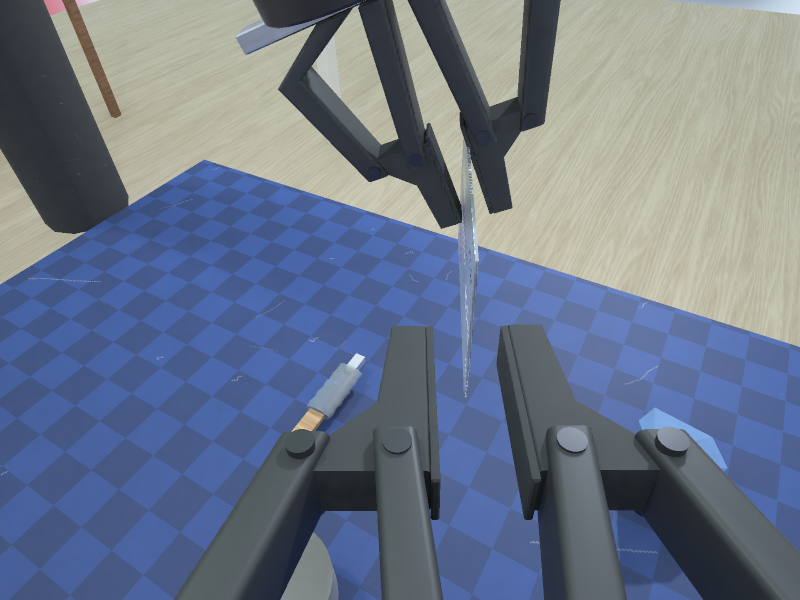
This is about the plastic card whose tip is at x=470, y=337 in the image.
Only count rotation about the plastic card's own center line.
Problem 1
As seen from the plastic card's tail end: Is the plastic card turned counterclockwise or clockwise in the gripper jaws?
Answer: Counterclockwise

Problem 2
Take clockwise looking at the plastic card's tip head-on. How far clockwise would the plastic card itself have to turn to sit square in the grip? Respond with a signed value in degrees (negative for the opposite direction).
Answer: -20

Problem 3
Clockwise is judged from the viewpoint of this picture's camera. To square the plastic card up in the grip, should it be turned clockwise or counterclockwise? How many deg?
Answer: 20° counterclockwise

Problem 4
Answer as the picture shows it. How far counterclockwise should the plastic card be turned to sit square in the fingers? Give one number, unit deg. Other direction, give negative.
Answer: 20
